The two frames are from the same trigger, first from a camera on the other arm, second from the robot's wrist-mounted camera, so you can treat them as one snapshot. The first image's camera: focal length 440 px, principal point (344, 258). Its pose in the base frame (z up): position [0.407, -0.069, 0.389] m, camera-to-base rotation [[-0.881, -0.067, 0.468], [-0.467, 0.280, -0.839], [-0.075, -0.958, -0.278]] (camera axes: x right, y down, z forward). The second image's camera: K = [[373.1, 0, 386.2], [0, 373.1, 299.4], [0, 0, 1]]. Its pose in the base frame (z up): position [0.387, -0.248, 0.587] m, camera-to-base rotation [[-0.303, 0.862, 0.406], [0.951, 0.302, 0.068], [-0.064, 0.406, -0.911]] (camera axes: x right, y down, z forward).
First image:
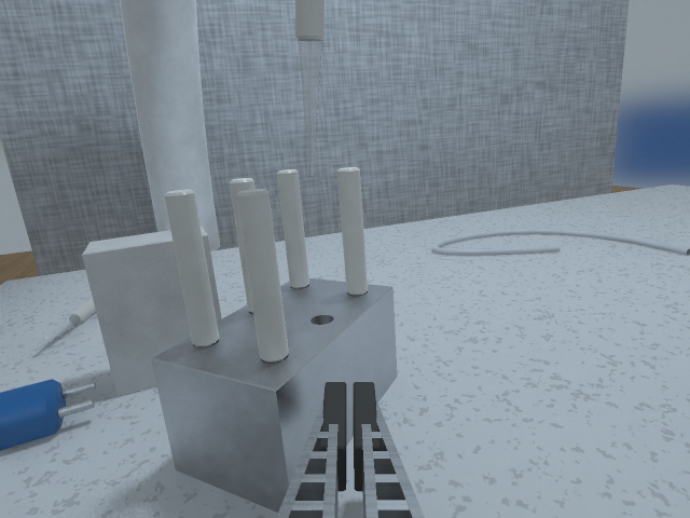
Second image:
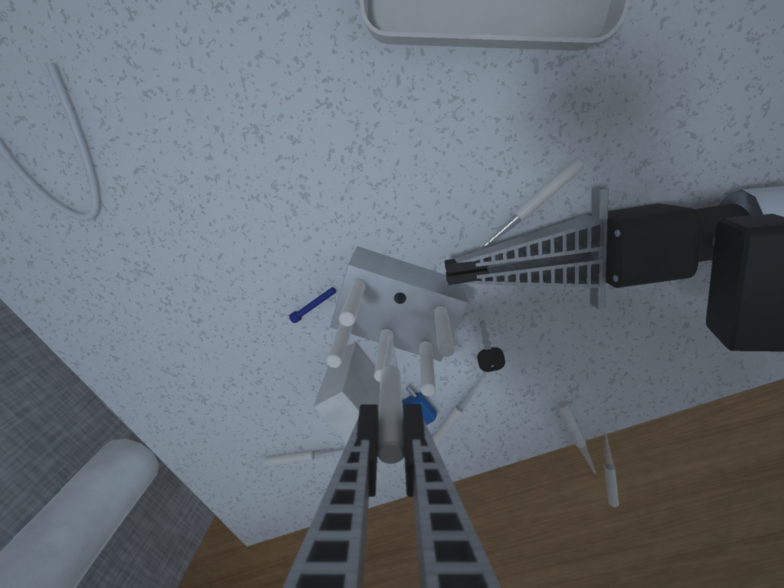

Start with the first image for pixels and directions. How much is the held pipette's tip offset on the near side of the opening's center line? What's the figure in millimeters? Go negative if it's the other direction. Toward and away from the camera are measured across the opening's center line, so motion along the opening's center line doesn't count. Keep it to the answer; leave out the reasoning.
-4
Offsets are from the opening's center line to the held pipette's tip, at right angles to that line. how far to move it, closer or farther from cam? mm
closer, 4 mm
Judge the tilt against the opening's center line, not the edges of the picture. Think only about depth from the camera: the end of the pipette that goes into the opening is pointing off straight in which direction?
Away from the camera
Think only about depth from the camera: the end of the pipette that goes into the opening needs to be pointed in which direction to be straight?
Toward the camera
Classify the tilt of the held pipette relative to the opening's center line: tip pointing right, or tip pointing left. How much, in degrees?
Left, 5°
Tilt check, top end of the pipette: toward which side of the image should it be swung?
Left
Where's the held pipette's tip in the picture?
(311, 176)
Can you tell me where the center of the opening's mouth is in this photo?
(322, 319)
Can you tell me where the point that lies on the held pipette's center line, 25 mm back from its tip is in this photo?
(310, 112)
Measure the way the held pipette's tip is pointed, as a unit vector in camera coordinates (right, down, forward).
[-0.02, 0.94, 0.35]
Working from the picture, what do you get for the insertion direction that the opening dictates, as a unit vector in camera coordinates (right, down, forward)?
[0.08, 0.96, 0.28]
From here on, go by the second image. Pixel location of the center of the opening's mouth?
(400, 298)
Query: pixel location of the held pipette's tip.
(390, 335)
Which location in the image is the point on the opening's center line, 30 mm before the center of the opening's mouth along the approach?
(398, 314)
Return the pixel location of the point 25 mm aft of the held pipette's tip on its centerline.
(390, 352)
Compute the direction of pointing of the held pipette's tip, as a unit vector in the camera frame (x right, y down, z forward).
[0.01, -0.31, 0.95]
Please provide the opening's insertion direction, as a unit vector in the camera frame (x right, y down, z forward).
[0.06, -0.41, 0.91]
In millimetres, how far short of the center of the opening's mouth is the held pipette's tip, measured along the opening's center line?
61 mm
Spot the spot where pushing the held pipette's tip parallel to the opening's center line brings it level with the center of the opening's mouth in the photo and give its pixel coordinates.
(394, 298)
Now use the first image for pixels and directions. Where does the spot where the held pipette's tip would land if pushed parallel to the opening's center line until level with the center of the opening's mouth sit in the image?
(324, 315)
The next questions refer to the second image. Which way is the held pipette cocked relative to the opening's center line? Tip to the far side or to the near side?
Far side
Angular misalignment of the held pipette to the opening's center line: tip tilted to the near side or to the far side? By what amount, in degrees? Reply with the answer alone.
Far side, 6°
